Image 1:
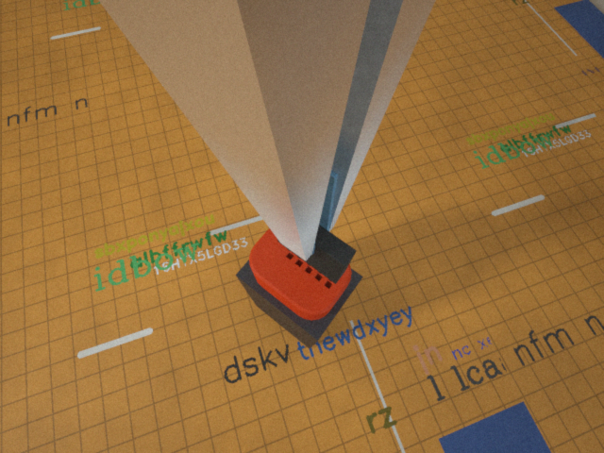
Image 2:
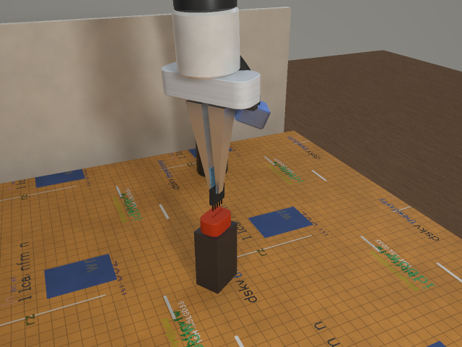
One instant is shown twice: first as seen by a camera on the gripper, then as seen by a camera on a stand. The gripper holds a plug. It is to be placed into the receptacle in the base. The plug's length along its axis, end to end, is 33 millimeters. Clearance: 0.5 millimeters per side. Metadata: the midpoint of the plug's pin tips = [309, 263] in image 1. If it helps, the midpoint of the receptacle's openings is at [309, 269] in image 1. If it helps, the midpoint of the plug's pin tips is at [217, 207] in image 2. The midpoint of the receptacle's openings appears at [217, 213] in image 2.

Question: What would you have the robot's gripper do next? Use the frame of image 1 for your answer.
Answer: It's lined up and straight, so guide it straight in.
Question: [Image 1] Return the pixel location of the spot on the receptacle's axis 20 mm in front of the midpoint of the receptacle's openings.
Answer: [311, 255]
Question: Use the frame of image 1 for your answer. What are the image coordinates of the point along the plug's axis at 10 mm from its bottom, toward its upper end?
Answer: [311, 256]
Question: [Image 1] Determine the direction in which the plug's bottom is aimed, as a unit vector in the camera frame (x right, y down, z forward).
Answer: [-0.01, 0.38, 0.93]
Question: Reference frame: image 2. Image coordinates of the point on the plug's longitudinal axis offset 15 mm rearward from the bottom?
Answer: [217, 197]
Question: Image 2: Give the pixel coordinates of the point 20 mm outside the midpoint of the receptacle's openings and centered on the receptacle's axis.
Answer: [217, 200]
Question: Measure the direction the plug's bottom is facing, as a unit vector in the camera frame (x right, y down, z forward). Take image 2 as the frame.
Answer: [0.00, 0.89, 0.46]
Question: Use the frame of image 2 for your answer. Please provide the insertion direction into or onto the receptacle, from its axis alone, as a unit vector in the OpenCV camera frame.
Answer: [0.00, 0.89, 0.46]
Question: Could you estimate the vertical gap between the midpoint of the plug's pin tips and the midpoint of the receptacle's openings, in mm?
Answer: 9
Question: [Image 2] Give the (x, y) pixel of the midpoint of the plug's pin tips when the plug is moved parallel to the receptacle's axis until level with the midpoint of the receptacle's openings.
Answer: [217, 213]
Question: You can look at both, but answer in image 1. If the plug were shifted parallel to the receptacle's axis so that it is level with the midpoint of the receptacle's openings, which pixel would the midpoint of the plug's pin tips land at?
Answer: [308, 269]
